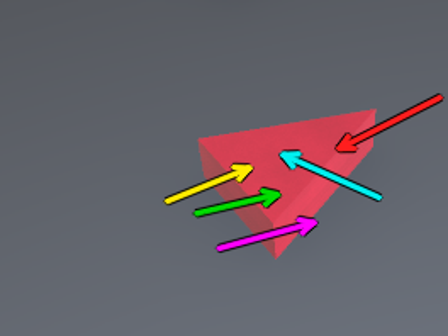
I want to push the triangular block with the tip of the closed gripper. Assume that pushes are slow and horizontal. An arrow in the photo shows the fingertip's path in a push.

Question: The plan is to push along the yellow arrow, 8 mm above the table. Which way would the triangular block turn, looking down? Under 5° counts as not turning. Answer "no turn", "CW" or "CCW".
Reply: CW

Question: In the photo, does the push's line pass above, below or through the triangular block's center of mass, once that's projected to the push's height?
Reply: Above it

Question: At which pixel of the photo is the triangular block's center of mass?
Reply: (284, 173)

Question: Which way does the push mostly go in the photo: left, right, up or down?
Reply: right

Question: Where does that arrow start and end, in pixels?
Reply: From (167, 201) to (249, 168)
